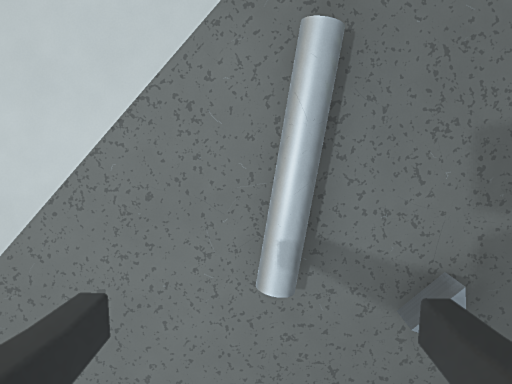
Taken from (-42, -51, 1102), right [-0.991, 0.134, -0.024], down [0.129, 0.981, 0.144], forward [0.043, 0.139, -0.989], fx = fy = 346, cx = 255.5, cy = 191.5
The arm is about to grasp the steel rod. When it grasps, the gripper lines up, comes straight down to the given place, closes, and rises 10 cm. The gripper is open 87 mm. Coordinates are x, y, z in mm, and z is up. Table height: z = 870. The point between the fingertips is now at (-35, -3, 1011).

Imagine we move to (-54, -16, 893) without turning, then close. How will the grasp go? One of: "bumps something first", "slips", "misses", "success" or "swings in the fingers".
slips

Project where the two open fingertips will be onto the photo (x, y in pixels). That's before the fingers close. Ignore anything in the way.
(221, 196) and (364, 197)

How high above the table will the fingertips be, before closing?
23 mm
